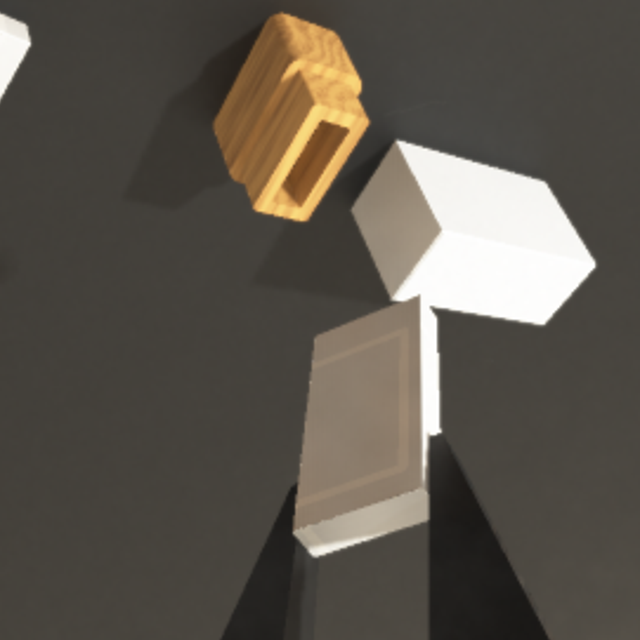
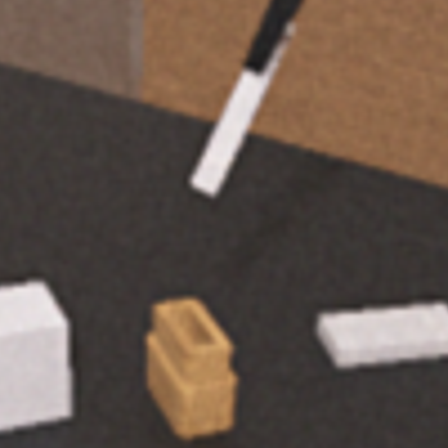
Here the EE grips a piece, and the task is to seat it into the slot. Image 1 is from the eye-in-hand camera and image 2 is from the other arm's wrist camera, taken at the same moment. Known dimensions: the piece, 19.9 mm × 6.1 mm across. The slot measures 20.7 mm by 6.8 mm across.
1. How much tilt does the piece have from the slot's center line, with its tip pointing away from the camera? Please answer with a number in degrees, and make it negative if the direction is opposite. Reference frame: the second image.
-9
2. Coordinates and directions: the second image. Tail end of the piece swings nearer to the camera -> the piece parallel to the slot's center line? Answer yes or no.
yes
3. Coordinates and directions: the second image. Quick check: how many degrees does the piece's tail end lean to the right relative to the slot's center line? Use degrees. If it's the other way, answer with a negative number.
22
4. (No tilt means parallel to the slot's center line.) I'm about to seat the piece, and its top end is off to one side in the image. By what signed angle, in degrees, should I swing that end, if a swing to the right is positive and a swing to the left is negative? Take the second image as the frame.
-22°
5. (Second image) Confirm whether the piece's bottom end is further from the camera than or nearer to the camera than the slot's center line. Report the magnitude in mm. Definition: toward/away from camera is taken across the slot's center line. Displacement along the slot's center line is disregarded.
nearer, 0.3 mm
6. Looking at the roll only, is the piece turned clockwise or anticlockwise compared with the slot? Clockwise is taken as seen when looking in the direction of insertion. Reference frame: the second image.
clockwise
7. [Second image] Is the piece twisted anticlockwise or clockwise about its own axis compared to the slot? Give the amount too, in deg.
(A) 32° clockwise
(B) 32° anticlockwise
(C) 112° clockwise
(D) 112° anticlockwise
A
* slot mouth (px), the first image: (310, 166)
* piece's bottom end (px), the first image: (375, 328)
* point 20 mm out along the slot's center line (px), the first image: (341, 237)
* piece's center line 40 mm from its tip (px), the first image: (367, 507)
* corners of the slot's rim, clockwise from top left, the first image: (320, 119), (351, 128), (300, 209), (271, 202)
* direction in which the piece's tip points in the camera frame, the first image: [0.01, -0.66, 0.75]
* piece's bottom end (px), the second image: (208, 179)
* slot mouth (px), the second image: (191, 325)
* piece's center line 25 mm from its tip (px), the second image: (250, 91)
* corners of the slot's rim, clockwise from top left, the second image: (167, 308), (190, 305), (217, 343), (193, 347)
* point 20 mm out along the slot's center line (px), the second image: (194, 261)
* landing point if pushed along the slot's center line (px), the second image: (202, 326)
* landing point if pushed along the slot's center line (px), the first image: (302, 157)
